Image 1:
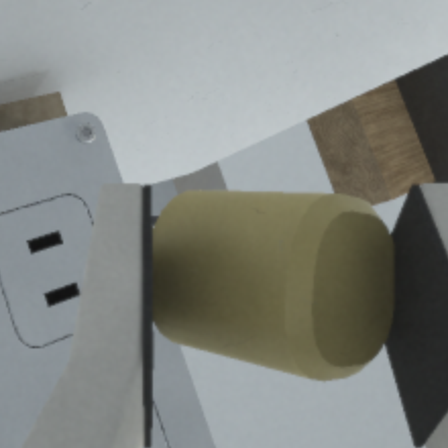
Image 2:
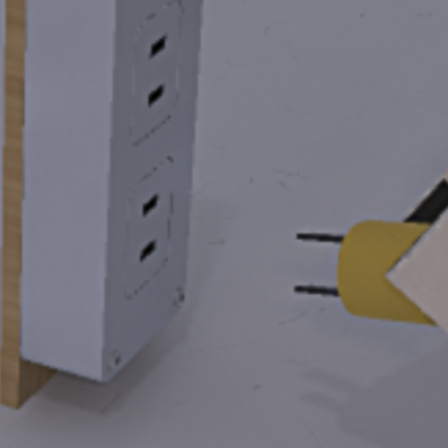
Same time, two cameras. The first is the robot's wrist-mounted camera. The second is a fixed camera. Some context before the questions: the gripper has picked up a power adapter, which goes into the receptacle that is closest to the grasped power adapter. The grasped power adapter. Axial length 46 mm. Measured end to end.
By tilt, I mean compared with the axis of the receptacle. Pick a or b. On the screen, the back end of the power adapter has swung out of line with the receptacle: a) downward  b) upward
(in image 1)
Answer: a
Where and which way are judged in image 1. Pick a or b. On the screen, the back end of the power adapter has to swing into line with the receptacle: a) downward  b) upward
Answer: b
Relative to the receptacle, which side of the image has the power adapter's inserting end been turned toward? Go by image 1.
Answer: Left
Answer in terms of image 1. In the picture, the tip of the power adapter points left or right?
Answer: left
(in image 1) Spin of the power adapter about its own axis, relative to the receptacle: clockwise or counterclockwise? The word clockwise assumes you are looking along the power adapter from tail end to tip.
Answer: Clockwise
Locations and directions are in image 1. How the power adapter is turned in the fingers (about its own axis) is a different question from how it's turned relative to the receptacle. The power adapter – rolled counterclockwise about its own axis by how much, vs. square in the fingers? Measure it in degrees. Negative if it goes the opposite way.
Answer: -7
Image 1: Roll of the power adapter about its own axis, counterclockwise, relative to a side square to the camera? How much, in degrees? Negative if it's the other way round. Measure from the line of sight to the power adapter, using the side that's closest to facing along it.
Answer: 3
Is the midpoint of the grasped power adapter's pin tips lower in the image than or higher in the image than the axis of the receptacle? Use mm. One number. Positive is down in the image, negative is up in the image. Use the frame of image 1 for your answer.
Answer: 1.8
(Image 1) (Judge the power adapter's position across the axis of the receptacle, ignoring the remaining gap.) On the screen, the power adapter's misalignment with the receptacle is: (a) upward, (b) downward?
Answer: (b) downward
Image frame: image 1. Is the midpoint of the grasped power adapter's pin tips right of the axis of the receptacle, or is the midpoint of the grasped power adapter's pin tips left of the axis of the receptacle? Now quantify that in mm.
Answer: Right, 0.6 mm
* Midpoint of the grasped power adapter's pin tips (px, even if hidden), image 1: [114, 254]
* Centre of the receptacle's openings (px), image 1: [53, 268]
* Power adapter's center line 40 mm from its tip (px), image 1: [313, 282]
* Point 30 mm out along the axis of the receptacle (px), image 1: [92, 252]
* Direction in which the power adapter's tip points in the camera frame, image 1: [-0.68, 0.00, 0.74]
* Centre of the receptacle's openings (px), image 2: [149, 227]
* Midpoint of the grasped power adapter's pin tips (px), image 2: [303, 262]
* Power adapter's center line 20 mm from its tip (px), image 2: [367, 268]
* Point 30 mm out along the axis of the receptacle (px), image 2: [259, 257]
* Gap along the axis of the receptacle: 41.5 mm
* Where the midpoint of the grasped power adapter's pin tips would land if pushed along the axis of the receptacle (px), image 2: [149, 221]
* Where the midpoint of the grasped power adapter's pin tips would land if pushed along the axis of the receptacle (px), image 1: [56, 276]
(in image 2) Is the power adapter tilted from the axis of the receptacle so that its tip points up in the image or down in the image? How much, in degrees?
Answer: Down, 7°
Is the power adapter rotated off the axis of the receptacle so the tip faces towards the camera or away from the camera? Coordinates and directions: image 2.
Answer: Away
